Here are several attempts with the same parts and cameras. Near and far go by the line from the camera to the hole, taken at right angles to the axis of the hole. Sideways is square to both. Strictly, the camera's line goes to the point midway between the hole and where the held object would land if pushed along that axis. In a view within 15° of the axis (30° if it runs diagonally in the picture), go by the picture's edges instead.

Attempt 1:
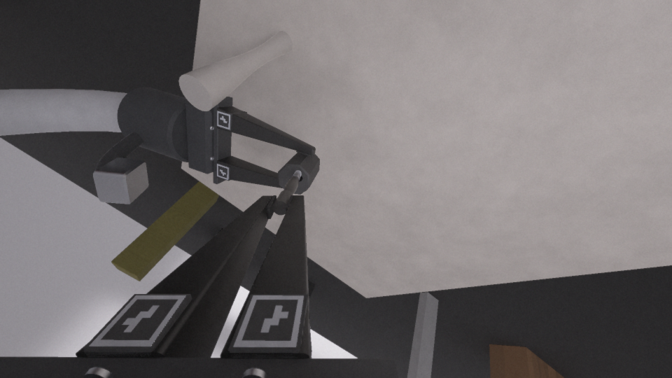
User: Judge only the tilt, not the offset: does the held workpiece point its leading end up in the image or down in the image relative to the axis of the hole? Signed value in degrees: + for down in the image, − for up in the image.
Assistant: 6
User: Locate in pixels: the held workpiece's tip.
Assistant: [298, 173]
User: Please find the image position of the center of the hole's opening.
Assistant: [298, 178]
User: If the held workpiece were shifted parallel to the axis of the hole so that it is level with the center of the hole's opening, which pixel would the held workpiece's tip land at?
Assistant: [298, 172]
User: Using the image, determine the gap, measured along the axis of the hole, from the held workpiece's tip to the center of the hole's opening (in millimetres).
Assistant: 1.7 mm

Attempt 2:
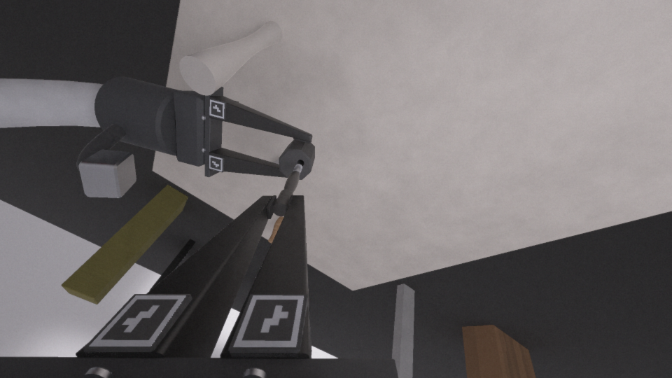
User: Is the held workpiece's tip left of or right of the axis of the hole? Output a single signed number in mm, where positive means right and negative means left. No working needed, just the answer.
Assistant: 0.0
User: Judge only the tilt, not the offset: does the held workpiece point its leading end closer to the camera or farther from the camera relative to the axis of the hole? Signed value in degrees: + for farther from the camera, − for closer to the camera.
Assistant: 0
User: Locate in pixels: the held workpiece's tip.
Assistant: [298, 167]
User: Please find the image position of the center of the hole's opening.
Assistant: [300, 163]
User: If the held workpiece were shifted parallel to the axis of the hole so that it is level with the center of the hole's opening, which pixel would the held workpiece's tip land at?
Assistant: [300, 163]
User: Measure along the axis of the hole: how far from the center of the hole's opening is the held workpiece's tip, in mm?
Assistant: Hard to tell at this size: probably 6 to 30 mm. A closer look would help.

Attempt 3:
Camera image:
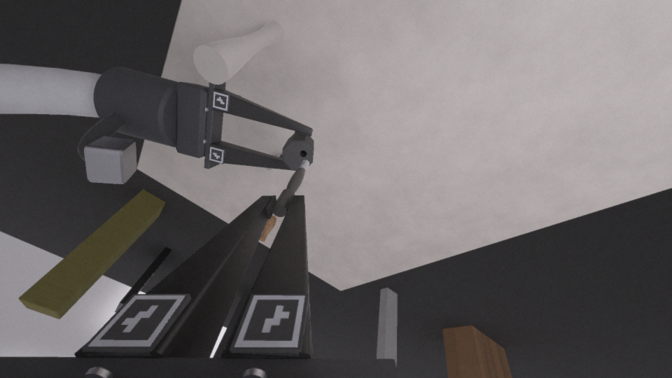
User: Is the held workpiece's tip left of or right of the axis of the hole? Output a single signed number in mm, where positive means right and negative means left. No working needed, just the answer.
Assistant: 3.8
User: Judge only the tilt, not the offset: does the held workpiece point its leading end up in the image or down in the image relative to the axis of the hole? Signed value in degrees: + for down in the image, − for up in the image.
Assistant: -5
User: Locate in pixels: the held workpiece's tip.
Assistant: [305, 163]
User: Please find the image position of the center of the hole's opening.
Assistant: [303, 153]
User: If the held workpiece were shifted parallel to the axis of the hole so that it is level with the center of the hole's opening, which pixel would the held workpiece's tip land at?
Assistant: [307, 155]
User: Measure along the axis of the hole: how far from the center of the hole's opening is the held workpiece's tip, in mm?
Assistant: Hard to tell from nearly end-on: probably 22 to 47 mm. A side view would help.

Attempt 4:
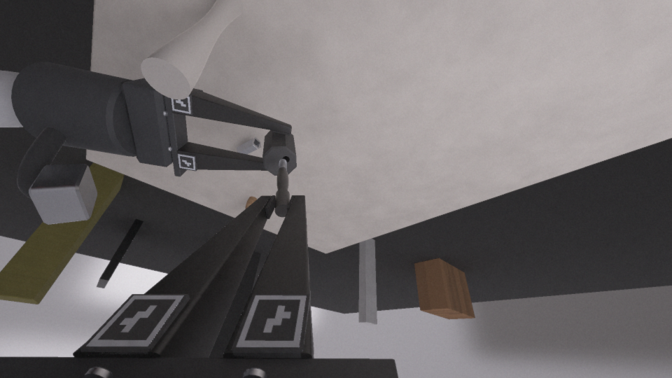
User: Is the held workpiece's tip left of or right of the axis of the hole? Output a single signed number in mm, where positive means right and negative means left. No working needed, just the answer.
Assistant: -2.9
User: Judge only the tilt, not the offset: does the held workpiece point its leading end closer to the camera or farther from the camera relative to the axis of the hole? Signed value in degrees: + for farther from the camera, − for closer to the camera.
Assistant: 6
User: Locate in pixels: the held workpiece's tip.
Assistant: [282, 162]
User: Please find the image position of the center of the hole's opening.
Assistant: [285, 159]
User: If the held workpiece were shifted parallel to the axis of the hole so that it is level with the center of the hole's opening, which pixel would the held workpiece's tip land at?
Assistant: [282, 157]
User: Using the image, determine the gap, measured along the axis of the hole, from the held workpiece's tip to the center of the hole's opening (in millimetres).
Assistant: 10.1 mm

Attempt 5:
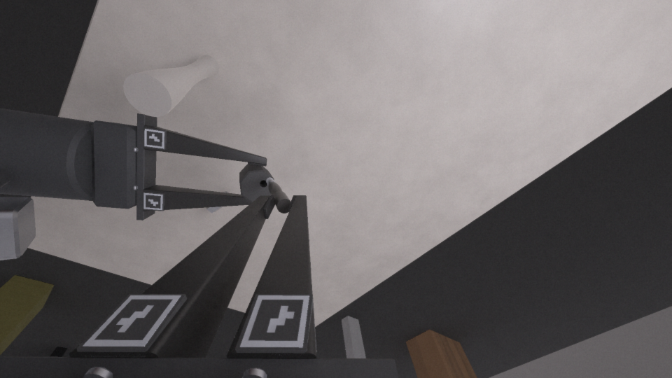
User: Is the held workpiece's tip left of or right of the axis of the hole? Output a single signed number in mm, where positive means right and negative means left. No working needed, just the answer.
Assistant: 5.0
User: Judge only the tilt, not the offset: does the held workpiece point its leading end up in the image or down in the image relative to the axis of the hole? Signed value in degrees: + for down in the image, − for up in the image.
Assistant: 0
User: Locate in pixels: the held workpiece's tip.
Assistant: [269, 180]
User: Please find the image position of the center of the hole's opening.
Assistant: [263, 183]
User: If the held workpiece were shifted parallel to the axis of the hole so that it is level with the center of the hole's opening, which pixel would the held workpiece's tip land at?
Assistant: [268, 179]
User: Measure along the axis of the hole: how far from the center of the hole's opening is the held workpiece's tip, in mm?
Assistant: Hard to tell from nearly end-on: probably 2 to 26 mm. A side view would help.
